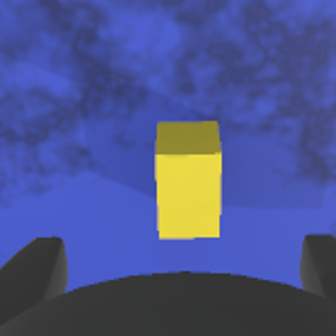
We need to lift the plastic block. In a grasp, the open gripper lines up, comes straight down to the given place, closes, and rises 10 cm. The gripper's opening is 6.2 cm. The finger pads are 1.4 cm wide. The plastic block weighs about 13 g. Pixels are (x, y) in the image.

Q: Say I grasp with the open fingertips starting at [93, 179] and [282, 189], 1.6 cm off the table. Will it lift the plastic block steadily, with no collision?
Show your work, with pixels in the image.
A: Way in: clear.
The fingers overlap it by 0.7 cm from their tips.
Width at the pads: 2.0 cm
Once gripped, the pads press on it head-on.
Weight: about 13 g
Center of mass: [188, 179], 0.1 cm horizontally from the middle of where it's gripped
The pads can hold that.
Answer: Yes.
